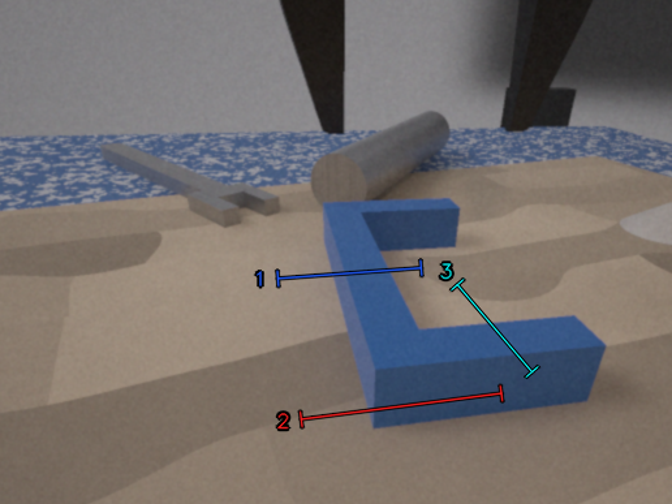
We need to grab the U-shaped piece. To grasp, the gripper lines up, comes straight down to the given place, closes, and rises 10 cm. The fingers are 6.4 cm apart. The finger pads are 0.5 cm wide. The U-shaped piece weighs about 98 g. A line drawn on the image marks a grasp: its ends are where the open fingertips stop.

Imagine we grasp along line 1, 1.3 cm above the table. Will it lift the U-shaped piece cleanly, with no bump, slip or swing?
Yes
